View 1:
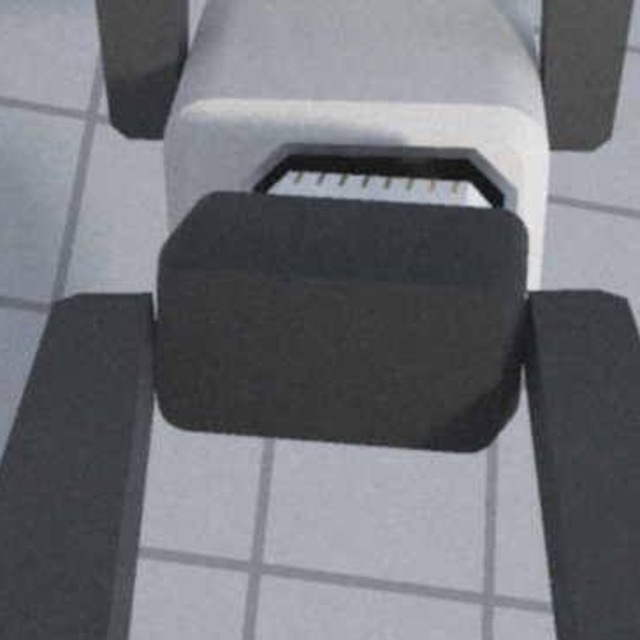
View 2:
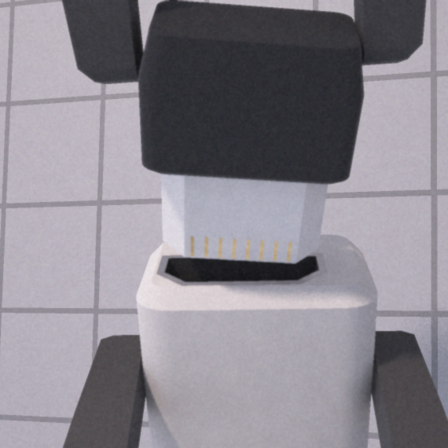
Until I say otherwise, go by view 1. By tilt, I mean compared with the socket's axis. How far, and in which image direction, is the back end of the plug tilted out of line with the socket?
5° to the left
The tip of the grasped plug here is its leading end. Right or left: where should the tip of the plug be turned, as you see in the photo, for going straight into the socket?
left
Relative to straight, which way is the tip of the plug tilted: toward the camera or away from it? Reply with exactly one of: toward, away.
away
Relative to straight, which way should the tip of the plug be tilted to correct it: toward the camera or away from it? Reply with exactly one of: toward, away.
toward
